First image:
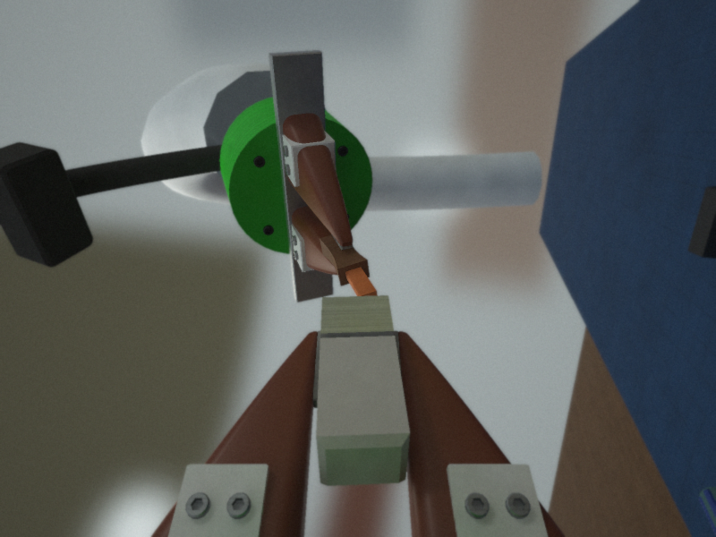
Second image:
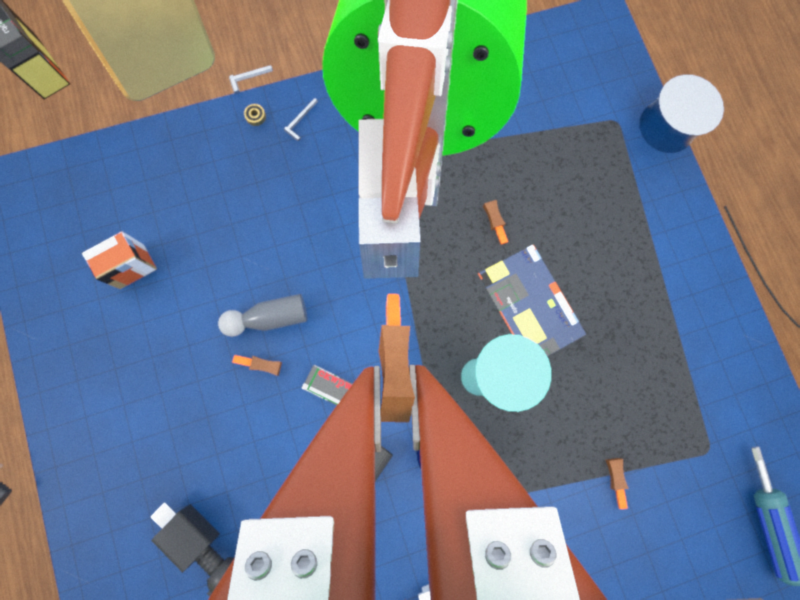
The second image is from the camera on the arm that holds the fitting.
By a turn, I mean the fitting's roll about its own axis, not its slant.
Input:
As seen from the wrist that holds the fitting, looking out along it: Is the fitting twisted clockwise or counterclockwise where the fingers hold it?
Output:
Clockwise

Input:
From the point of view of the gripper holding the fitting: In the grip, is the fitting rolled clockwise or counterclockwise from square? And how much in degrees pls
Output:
Clockwise, 7°
